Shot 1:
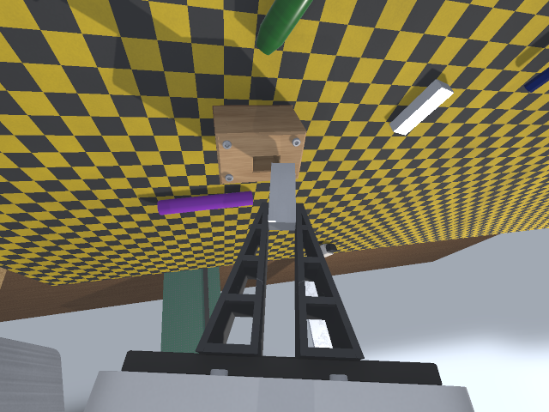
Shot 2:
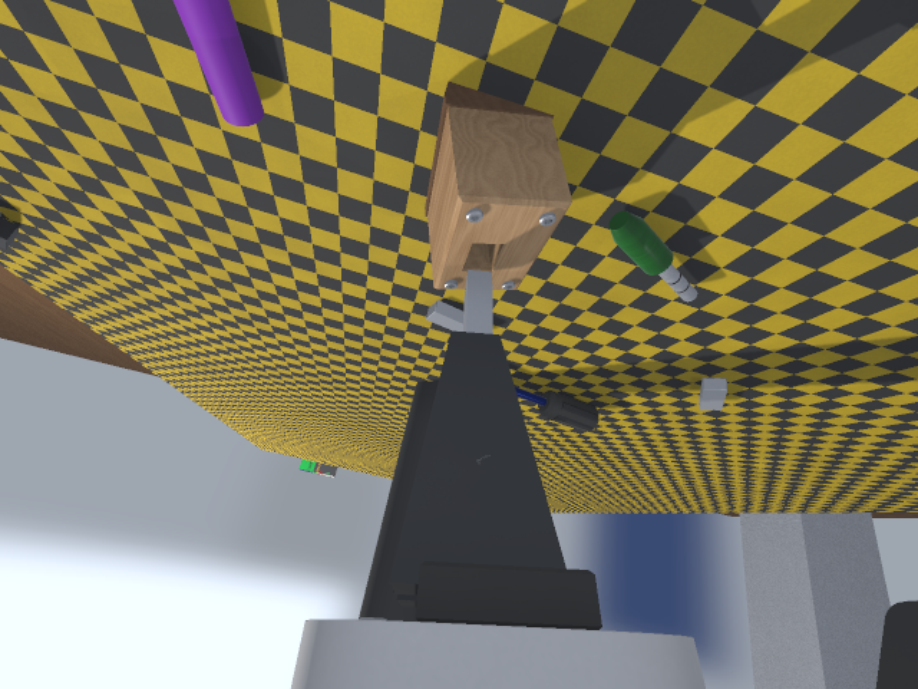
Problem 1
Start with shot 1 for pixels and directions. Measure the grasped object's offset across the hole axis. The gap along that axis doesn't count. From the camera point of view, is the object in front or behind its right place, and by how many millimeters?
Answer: Behind, 3.2 mm
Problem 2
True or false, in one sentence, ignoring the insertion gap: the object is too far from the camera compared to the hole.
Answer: True, it is too far from the camera.
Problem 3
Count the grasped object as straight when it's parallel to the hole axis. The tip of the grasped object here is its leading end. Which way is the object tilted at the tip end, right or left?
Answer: Right
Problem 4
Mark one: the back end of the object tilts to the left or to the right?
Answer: left
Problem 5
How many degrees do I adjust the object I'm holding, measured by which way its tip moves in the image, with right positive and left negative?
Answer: -15°
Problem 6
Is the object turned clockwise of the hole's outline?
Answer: No.
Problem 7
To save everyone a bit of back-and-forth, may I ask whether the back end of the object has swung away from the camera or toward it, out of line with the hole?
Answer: Away
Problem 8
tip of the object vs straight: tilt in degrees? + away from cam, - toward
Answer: -5°
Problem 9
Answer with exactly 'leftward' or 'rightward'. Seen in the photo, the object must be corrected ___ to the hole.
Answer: leftward
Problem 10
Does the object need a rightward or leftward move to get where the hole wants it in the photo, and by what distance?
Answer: Leftward, 8.5 mm
